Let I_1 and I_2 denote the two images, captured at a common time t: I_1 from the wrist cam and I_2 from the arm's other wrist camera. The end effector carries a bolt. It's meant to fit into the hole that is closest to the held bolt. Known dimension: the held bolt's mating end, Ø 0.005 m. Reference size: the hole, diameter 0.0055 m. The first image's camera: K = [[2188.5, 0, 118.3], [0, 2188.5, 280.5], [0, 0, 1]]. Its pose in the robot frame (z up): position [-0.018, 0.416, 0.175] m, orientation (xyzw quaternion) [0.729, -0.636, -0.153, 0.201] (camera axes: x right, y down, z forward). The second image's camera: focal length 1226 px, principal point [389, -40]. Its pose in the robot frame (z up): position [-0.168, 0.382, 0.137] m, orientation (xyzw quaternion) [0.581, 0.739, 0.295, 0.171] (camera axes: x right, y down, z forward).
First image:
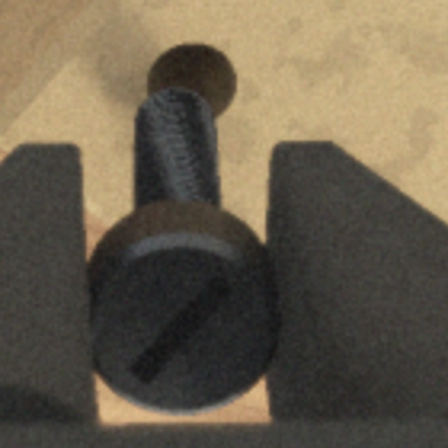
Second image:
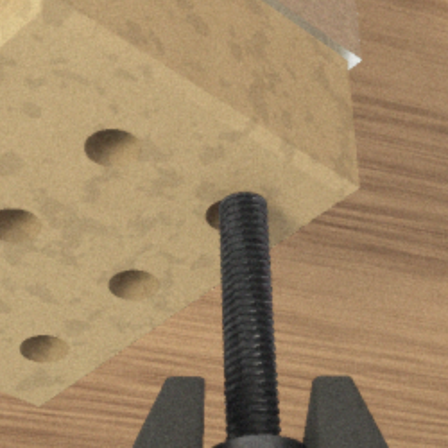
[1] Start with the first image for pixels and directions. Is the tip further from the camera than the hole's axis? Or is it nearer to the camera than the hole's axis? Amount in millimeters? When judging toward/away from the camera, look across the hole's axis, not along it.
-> 2.3 mm further
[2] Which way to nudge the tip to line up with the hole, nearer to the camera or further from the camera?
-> nearer
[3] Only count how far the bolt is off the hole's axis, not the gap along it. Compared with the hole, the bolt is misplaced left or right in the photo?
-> Left
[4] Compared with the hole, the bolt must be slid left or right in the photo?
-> Right
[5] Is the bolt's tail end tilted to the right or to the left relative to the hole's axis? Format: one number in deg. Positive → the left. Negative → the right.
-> +2
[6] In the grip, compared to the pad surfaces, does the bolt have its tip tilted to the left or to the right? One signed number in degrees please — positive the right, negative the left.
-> +3
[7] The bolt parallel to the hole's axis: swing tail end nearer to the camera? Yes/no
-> no
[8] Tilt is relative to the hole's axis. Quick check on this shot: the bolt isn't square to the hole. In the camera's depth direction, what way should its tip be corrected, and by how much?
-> Toward the camera, 7°
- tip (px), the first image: [175, 124]
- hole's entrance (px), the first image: [191, 84]
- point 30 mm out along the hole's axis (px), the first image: [230, 342]
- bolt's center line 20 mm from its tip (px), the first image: [178, 247]
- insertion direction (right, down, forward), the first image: [-0.03, -0.49, 0.87]
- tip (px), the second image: [242, 204]
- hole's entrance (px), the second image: [232, 215]
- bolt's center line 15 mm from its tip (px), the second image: [249, 342]
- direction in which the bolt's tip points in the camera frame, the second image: [-0.12, -0.72, 0.68]
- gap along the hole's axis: 0.4 mm
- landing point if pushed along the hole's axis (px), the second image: [242, 200]
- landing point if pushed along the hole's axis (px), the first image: [174, 121]
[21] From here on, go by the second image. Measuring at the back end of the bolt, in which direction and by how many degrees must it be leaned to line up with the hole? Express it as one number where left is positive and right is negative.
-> +2°
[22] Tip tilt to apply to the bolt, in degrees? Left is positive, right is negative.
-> -2°
